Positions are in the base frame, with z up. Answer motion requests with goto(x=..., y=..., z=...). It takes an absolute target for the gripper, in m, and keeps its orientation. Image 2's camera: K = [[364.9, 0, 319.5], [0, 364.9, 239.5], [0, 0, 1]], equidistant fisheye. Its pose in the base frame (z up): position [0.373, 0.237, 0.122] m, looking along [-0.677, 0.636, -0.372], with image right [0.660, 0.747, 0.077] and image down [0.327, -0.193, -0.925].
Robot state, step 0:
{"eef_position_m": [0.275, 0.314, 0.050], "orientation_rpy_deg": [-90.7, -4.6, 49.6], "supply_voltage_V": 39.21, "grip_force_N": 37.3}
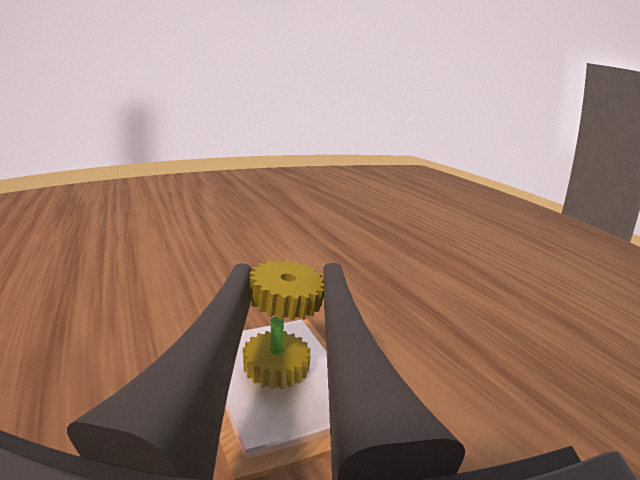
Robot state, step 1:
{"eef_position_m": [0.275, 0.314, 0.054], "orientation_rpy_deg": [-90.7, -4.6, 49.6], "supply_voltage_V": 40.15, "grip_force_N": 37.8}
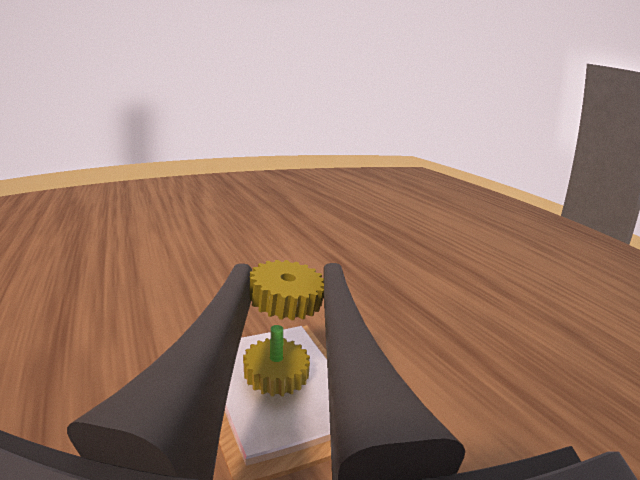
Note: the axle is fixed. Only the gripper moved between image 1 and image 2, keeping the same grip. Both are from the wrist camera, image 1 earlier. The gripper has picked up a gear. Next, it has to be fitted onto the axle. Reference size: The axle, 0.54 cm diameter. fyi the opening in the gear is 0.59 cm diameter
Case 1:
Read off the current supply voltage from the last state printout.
40.15 V
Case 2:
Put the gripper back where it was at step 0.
goto(x=0.275, y=0.314, z=0.050)
